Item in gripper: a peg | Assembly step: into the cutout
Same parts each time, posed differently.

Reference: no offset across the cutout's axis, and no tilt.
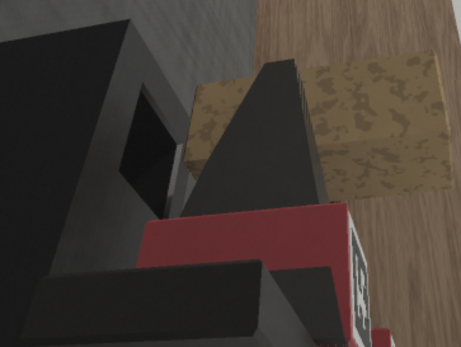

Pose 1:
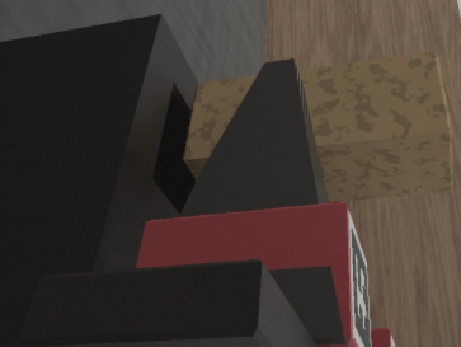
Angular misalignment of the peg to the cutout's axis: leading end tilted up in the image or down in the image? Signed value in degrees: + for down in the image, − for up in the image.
-1
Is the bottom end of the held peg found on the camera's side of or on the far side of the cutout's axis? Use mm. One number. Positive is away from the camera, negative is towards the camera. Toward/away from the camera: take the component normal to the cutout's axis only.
6
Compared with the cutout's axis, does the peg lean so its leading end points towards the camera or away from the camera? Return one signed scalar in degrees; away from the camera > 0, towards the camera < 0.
-1
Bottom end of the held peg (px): (204, 148)
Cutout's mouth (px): (186, 161)
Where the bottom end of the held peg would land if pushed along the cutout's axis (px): (196, 149)

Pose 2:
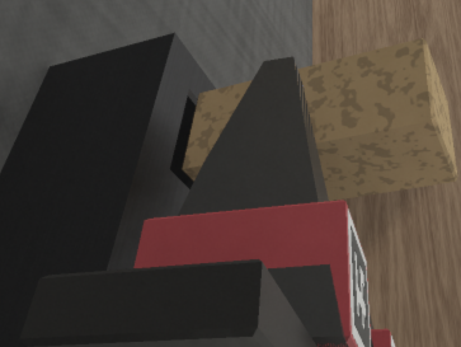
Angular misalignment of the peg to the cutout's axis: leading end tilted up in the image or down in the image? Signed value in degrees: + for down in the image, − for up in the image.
1
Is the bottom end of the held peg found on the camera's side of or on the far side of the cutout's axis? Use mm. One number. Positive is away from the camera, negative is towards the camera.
-11
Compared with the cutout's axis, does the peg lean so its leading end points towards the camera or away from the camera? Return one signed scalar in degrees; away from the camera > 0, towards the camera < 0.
1
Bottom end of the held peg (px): (212, 155)
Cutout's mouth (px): (204, 154)
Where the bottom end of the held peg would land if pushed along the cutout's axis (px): (182, 161)

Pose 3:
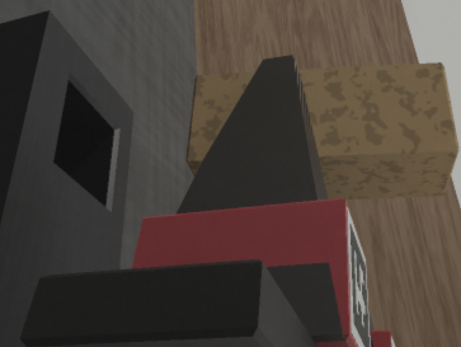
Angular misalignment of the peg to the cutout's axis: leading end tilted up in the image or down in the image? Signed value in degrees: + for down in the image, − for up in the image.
-10
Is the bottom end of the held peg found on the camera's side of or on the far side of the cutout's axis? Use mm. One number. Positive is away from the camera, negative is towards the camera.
-3
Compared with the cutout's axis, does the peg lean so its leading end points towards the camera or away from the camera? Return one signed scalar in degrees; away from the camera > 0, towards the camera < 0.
-4
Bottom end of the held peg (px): (200, 140)
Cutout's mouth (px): (90, 143)
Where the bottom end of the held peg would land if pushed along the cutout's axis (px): (87, 166)

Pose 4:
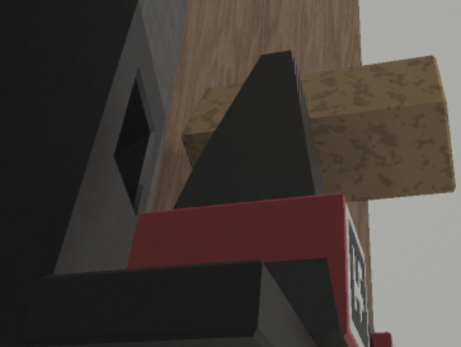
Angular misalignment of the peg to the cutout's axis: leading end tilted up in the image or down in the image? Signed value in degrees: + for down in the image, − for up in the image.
9
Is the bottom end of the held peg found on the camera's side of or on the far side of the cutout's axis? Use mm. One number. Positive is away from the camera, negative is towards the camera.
2
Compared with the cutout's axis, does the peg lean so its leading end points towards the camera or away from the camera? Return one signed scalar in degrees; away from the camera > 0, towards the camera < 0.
13
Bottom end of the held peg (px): (206, 150)
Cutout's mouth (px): (137, 142)
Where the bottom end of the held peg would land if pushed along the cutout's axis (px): (139, 147)

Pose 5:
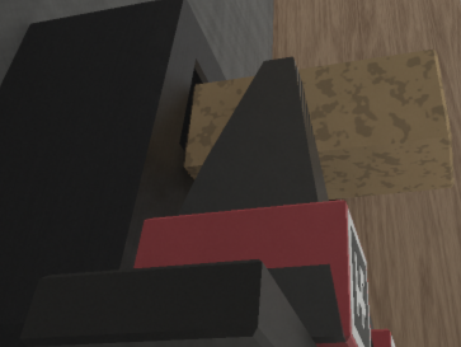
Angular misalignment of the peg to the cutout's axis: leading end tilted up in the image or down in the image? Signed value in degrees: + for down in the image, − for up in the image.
0
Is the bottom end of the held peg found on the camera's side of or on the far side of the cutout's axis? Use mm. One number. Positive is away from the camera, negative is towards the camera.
-3
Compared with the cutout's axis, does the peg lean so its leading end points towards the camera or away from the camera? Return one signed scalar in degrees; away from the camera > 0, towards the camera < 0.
0
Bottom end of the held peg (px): (205, 148)
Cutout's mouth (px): (207, 131)
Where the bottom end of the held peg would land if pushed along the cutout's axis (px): (204, 149)

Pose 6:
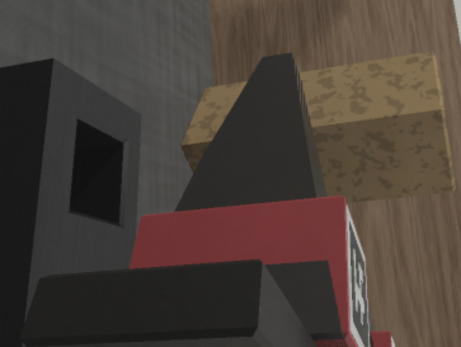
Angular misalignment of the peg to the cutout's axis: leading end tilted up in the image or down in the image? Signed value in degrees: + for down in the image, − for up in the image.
0
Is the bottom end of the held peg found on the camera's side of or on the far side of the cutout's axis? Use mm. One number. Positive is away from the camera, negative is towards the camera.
-7
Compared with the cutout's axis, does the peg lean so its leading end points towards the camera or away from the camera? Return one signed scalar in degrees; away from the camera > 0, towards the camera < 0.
1
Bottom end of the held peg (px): (207, 151)
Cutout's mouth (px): (102, 172)
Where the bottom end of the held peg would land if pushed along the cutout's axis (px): (83, 166)

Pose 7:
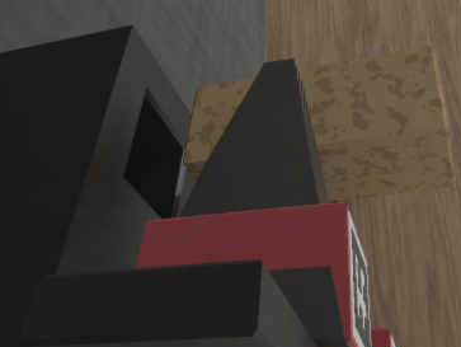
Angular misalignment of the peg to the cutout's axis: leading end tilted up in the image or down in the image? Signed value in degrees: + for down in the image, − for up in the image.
0
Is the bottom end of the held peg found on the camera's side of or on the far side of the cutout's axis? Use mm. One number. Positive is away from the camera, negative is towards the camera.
0
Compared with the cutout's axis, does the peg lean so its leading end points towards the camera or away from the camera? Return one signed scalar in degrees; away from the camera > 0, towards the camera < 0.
0
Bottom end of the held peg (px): (206, 151)
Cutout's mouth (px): (160, 160)
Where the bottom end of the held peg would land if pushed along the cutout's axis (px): (160, 158)
